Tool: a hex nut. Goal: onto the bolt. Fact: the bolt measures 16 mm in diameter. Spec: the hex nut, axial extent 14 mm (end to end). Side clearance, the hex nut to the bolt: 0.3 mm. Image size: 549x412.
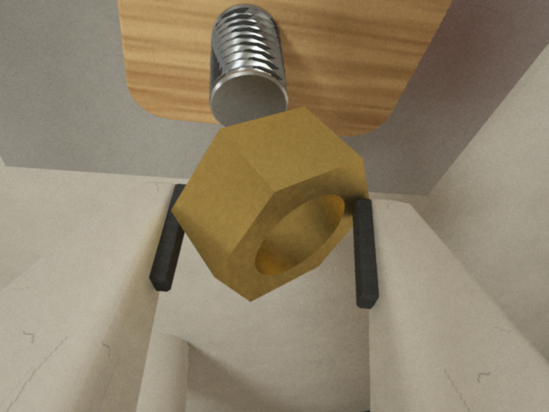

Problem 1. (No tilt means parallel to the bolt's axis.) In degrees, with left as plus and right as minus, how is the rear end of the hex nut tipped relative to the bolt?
-30°
